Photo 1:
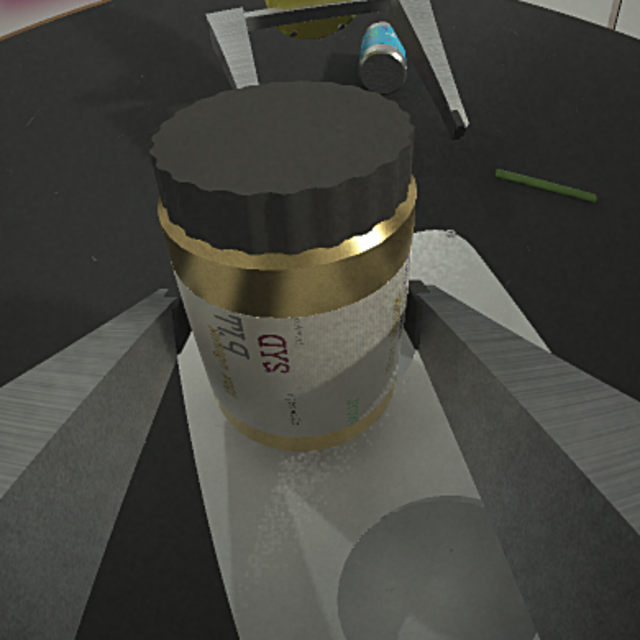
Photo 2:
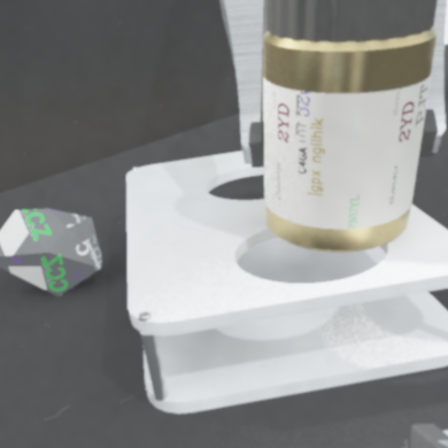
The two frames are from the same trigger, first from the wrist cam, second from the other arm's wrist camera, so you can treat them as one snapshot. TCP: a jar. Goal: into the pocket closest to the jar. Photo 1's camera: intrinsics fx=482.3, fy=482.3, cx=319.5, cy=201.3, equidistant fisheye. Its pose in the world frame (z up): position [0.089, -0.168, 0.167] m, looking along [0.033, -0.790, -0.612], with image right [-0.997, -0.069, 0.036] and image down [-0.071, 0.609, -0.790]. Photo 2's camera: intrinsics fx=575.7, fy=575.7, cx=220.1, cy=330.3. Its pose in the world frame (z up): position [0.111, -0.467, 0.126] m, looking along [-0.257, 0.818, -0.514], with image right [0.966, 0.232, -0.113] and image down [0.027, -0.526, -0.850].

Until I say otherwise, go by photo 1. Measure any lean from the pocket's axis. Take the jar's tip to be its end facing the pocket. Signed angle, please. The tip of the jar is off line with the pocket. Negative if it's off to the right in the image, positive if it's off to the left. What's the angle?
-4°
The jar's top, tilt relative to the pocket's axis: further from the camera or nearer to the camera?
Further
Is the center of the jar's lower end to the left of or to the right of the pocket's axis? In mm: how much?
8 mm left
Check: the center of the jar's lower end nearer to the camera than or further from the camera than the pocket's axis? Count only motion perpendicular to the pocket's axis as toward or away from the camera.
Nearer
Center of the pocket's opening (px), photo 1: x=333, y=329
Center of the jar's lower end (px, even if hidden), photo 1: x=304, y=374
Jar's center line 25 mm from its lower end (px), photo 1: x=298, y=319
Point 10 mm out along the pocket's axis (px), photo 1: x=335, y=310
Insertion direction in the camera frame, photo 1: [-0.04, 0.79, 0.61]
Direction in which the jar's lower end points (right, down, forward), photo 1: [0.04, 0.83, 0.55]
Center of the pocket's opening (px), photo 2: x=309, y=249
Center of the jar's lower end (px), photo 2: x=334, y=221
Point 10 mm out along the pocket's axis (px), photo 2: x=308, y=224
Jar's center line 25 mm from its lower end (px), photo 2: x=339, y=159
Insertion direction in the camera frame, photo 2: [0.11, 0.85, 0.51]
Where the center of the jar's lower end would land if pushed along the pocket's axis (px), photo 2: x=335, y=228
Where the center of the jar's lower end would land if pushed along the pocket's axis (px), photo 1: x=304, y=379
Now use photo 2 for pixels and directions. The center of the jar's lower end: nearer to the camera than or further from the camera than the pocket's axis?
Further
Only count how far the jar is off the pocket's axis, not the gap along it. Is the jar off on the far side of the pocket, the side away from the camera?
Yes
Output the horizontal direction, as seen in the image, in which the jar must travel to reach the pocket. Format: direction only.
left
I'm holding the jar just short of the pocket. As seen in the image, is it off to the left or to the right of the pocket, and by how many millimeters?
To the right, 10 mm
